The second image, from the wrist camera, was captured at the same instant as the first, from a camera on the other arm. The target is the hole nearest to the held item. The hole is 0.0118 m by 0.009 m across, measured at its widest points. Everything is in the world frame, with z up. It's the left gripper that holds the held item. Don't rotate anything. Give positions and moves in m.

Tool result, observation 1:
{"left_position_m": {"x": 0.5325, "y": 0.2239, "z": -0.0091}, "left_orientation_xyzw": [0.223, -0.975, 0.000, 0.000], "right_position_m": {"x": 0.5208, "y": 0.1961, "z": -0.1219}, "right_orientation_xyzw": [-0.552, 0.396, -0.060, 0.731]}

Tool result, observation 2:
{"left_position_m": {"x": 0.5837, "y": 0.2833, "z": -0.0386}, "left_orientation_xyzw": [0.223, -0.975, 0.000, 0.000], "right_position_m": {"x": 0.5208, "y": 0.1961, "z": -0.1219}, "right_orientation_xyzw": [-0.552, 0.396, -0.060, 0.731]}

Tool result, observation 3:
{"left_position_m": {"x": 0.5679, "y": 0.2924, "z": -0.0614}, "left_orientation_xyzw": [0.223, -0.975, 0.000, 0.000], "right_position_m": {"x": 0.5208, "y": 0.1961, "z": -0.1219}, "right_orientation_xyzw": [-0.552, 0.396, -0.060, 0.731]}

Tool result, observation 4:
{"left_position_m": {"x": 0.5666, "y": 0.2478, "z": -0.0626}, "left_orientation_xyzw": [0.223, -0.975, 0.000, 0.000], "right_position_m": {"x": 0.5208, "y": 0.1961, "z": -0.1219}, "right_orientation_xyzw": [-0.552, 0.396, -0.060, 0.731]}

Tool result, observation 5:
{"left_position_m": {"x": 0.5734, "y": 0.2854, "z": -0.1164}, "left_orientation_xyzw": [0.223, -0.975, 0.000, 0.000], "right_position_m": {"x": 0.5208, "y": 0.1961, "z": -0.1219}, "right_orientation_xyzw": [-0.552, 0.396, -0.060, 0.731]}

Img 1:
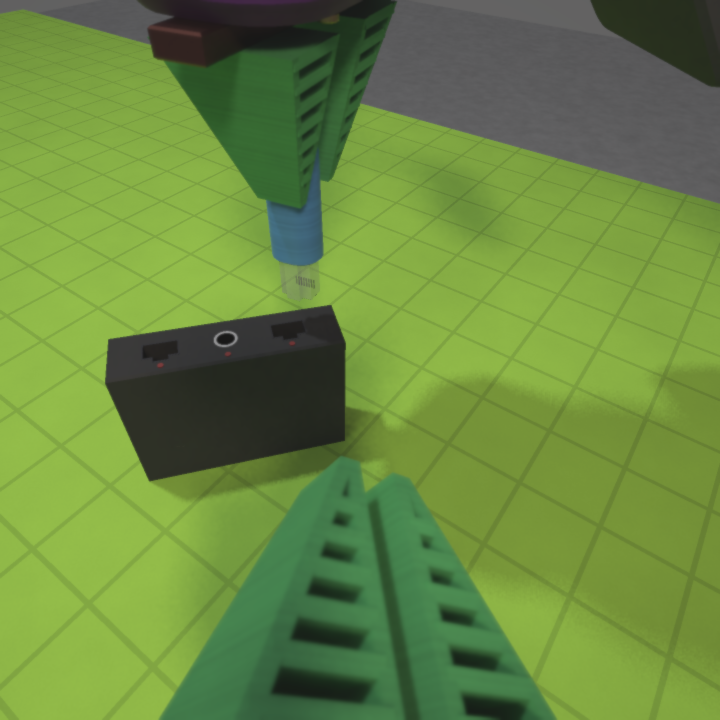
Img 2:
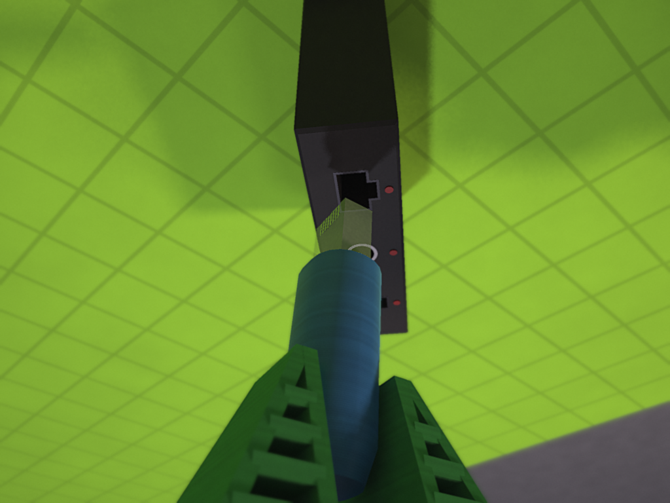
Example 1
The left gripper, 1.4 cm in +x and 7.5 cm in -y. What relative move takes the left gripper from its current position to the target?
{"x": 0.0140, "y": -0.0750, "z": 0.0000}
